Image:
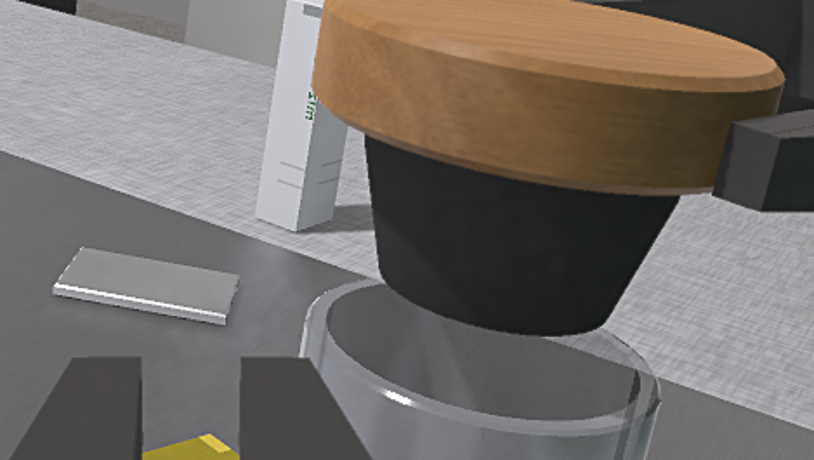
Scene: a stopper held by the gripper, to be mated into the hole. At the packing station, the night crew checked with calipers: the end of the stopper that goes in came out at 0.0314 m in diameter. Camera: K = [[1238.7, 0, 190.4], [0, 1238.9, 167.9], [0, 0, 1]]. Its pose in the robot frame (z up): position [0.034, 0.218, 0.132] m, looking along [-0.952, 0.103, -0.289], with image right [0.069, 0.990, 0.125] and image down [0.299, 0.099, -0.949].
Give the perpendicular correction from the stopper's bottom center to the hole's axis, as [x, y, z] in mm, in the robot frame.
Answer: [3.3, -1.3, 0.0]
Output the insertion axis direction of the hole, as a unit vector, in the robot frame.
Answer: [0.00, 0.00, -1.00]
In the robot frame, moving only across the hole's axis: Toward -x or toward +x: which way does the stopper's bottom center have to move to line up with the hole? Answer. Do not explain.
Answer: +x
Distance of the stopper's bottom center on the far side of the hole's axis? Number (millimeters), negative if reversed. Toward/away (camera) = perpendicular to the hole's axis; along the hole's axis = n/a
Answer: 3.5
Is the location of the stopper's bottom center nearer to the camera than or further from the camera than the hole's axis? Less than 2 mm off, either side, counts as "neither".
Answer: further
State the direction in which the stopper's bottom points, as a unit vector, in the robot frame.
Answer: [0.00, 0.00, -1.00]
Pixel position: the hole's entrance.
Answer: (479, 343)
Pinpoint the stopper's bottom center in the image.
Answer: (492, 286)
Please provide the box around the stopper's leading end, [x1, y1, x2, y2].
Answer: [379, 244, 609, 336]
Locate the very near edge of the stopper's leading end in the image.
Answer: (483, 328)
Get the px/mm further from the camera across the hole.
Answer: 3.7
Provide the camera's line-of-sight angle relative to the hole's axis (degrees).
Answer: 68 degrees
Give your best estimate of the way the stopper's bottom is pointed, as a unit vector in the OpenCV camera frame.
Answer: [-0.12, 0.95, 0.29]
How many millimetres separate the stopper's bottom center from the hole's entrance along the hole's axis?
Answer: 5.1 mm
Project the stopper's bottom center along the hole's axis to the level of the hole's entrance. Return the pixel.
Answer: (482, 331)
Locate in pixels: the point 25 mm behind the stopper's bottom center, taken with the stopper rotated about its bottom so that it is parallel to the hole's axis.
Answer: (541, 54)
